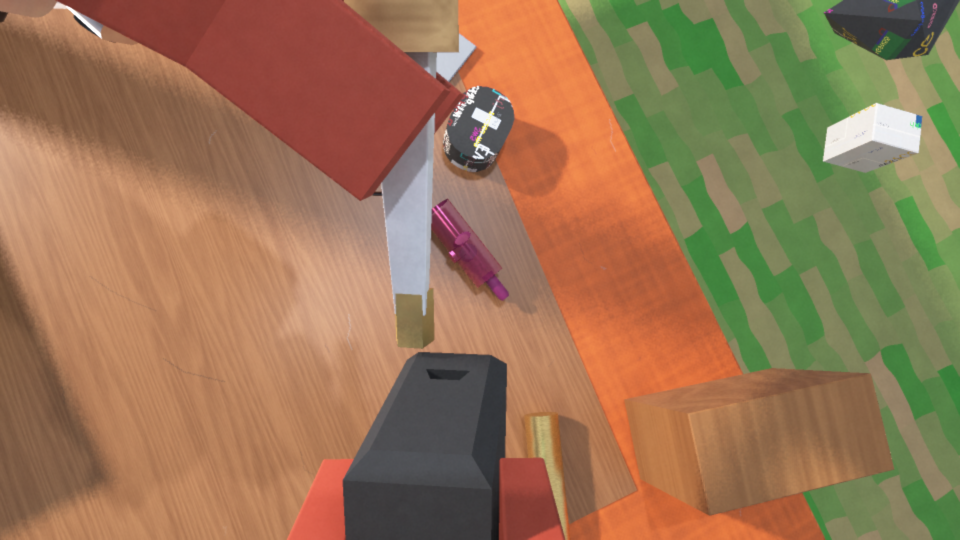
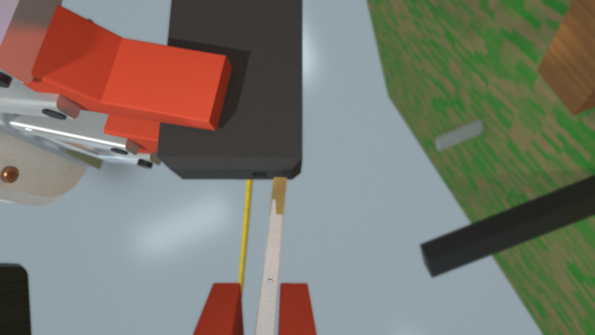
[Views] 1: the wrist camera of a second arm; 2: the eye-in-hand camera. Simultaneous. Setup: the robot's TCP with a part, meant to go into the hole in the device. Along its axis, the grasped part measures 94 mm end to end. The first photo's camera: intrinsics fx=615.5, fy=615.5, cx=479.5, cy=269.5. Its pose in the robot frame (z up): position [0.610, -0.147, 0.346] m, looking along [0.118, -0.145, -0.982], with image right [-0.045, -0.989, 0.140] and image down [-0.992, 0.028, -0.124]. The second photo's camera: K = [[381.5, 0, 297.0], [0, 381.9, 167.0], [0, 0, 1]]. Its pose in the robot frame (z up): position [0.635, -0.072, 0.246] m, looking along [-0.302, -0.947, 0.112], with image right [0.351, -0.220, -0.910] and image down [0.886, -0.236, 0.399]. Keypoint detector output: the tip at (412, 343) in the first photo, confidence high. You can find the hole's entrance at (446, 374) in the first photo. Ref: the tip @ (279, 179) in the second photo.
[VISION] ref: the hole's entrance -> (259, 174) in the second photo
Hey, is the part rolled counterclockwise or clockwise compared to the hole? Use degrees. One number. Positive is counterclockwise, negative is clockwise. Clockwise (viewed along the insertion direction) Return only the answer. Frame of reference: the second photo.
-3

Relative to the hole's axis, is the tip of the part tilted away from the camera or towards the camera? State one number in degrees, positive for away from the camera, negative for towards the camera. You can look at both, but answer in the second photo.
0

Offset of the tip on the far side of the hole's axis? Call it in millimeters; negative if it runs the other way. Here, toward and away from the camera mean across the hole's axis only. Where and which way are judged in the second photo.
-5.7

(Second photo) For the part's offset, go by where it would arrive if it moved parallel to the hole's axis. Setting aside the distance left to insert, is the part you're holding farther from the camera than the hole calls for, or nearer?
Nearer
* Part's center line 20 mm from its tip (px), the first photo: (407, 201)
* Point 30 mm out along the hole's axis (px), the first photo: (445, 140)
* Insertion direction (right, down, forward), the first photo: [-0.01, 0.97, 0.24]
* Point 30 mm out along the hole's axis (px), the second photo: (256, 312)
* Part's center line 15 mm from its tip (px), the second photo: (272, 249)
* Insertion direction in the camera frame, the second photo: [0.00, -0.97, 0.24]
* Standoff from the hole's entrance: 2.2 mm
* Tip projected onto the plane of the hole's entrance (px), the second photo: (280, 169)
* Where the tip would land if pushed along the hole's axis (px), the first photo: (413, 358)
